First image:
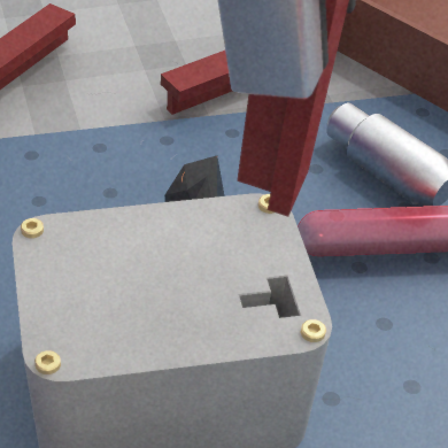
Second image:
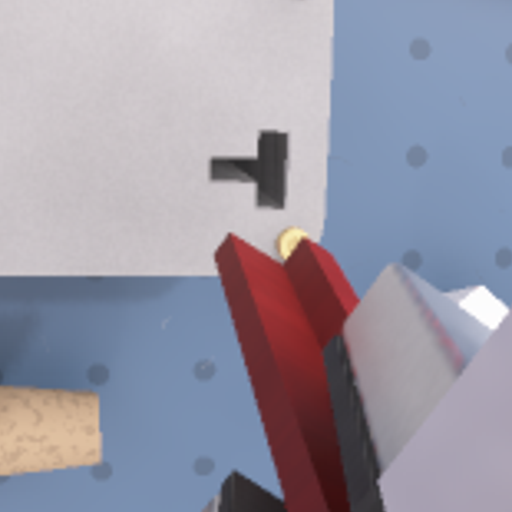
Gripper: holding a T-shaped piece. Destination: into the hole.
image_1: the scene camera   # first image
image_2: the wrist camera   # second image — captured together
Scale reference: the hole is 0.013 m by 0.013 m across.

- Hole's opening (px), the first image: (267, 298)
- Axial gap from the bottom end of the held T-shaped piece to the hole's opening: 41.8 mm
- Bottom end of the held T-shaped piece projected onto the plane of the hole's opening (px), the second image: (213, 209)

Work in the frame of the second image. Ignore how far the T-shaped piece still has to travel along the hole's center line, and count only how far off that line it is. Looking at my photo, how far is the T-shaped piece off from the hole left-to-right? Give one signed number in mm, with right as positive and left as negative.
-6.0 mm

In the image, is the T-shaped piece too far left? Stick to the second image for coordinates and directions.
Yes
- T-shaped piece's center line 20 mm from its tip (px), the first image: (282, 111)
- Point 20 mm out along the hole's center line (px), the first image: (276, 237)
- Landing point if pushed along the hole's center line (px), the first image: (249, 321)

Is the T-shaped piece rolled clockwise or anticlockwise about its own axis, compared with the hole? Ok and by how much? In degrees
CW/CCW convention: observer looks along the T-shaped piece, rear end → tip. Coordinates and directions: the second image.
Clockwise, 32°

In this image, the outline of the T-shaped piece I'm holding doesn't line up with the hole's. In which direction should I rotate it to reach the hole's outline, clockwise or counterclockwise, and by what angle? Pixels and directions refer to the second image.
Counterclockwise, 32°.
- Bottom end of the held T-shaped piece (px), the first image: (269, 184)

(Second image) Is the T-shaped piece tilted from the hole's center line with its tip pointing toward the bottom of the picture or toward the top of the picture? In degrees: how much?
Up, 10°

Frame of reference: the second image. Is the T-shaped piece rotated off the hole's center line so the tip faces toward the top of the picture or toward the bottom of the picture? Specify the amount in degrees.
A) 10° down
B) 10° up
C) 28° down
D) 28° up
B

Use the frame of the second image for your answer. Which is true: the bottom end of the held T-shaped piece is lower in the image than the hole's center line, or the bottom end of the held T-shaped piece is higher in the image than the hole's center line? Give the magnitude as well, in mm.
Lower, 6.5 mm

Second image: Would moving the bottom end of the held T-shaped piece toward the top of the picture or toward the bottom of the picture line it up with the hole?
Up
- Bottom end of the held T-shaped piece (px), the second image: (262, 268)
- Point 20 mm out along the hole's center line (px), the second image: (273, 188)
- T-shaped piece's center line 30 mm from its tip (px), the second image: (313, 394)
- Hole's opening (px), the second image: (248, 170)

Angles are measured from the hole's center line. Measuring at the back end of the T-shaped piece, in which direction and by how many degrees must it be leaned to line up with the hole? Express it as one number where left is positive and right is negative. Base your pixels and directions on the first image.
+2°

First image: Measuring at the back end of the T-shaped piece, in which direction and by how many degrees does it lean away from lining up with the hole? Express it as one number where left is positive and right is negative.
-2°
